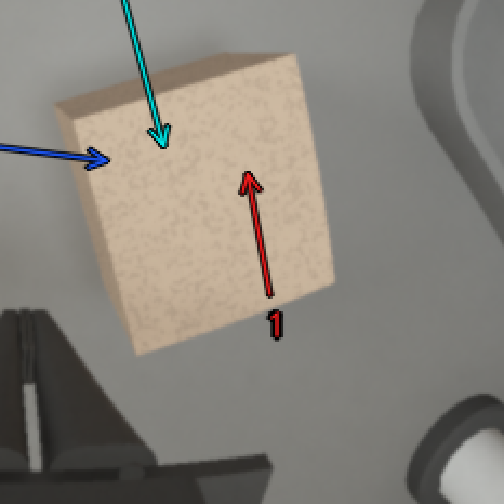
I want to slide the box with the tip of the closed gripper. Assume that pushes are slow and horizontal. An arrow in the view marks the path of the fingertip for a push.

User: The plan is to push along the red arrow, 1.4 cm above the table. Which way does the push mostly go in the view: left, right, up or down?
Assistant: up

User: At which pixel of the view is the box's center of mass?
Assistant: (189, 188)

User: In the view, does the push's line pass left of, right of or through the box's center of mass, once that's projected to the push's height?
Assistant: Right of it

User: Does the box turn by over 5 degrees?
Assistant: Yes.
